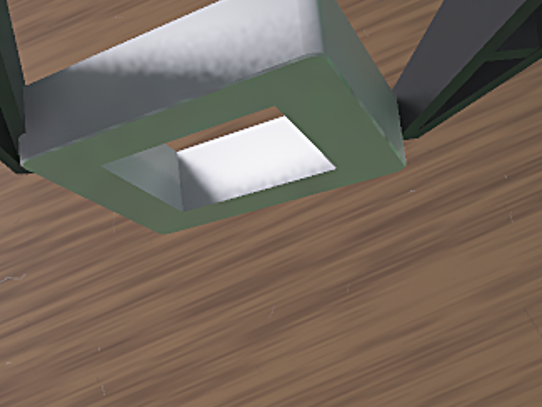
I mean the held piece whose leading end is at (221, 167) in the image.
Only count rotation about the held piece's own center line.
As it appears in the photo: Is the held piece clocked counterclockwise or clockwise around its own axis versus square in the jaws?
counterclockwise

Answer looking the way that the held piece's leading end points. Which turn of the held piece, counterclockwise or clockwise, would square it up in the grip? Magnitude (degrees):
31.1 degrees counterclockwise
